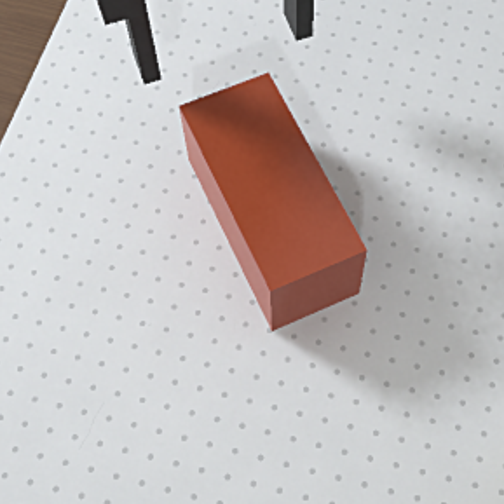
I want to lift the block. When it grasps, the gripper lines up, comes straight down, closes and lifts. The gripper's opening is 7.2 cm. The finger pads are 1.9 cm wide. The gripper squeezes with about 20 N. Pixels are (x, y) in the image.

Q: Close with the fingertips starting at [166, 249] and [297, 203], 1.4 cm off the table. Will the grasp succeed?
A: No.
